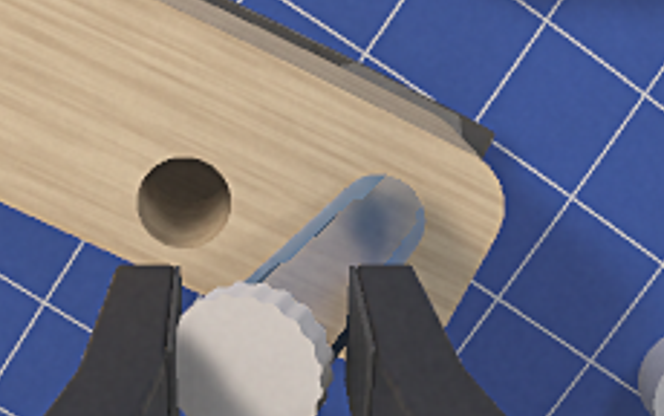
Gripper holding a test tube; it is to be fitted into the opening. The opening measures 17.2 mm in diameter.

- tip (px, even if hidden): x=381, y=217
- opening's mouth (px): x=184, y=203
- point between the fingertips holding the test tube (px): x=264, y=323
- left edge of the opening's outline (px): x=136, y=203
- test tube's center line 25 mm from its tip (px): x=347, y=256
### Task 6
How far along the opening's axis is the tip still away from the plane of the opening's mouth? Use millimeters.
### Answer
Unclear from nearly end-on: about 0 to 12 mm. A look from the side would settle it.
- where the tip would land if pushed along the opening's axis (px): x=378, y=211
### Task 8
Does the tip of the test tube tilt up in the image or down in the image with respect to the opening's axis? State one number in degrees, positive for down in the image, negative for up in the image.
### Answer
0
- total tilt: 20 deg
